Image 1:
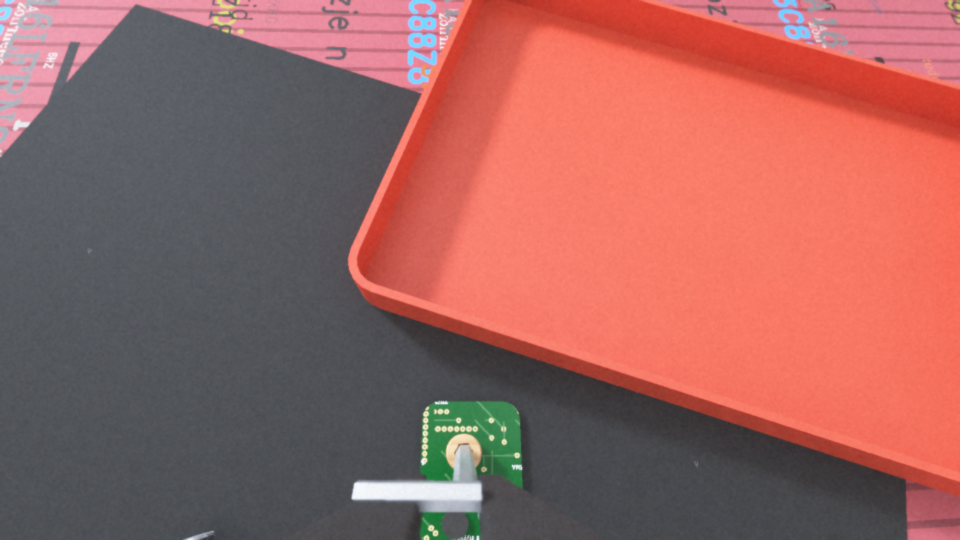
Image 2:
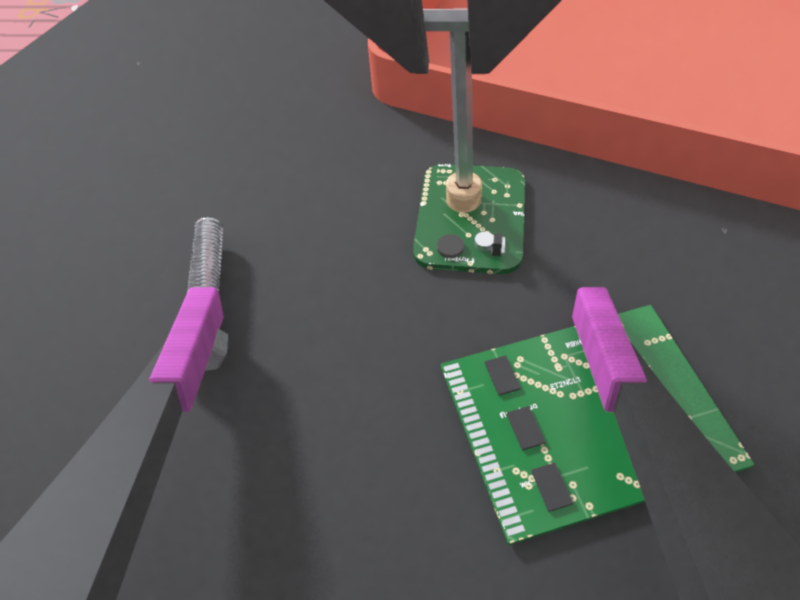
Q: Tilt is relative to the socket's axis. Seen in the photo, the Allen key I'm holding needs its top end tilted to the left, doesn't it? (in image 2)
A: No

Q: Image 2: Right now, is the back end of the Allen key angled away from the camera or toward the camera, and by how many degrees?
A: Toward the camera, 5 degrees

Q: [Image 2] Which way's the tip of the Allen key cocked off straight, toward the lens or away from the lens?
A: Away
